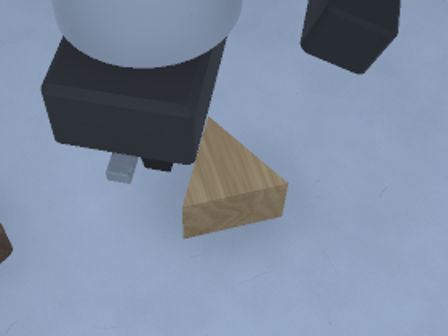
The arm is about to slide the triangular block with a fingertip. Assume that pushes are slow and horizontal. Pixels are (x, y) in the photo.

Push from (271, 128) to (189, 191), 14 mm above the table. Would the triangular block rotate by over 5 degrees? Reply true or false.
true
